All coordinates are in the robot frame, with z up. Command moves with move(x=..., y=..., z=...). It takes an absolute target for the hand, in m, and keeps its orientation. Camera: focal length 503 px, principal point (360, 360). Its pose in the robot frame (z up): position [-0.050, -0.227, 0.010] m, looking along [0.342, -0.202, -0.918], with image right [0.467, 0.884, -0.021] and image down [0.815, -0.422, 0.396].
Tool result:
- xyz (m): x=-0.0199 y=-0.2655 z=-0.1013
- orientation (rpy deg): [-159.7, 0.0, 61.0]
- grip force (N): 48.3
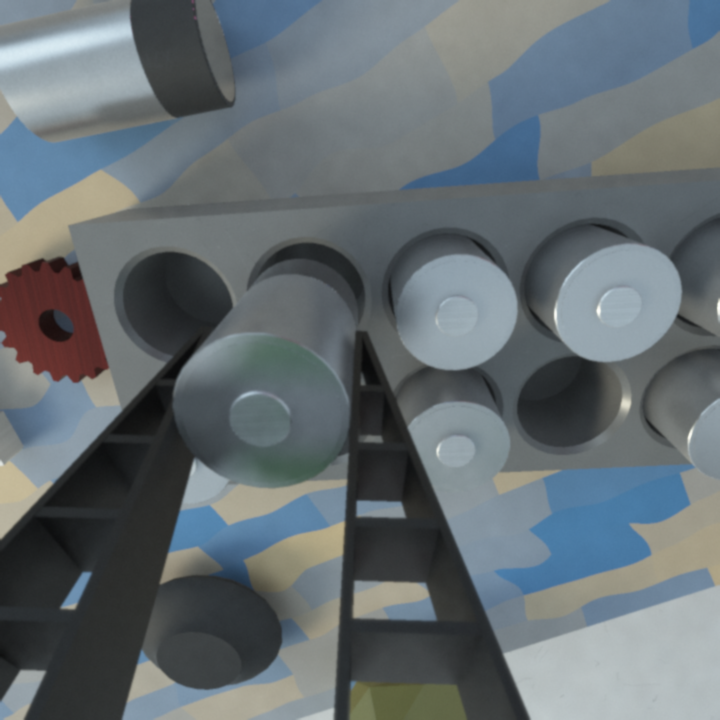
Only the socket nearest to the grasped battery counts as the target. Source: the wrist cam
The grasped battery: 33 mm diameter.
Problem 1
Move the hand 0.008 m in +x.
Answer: move(x=-0.0119, y=-0.2655, z=-0.1013)

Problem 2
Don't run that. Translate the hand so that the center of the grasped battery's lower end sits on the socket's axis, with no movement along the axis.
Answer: move(x=-0.0202, y=-0.2646, z=-0.1013)
